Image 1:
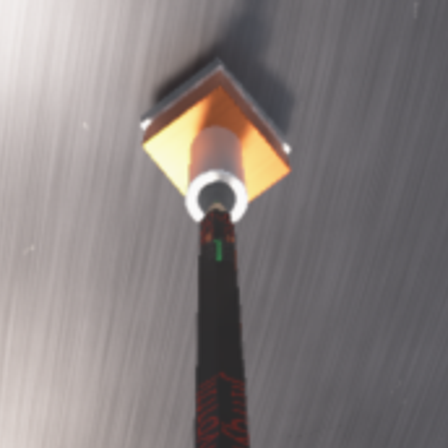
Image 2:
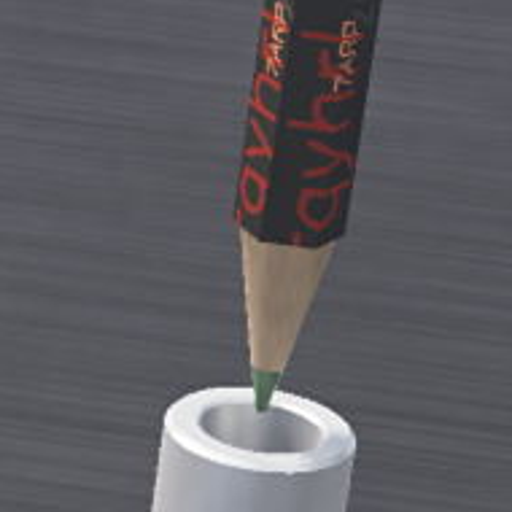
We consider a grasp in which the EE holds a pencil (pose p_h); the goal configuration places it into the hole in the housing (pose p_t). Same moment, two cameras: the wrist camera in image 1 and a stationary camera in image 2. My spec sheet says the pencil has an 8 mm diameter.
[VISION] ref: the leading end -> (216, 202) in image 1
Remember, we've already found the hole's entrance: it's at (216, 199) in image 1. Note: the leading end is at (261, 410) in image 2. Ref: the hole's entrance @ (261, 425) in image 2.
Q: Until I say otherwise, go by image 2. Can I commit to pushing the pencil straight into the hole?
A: Yes. It's lined up and straight, so push it straight in.
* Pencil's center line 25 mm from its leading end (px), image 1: (217, 244)
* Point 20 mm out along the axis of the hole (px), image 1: (217, 232)
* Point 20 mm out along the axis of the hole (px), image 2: (300, 165)
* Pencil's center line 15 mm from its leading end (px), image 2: (290, 215)
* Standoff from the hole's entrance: 1 mm
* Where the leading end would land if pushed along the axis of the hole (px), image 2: (258, 424)
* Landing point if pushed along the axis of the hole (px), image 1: (216, 200)
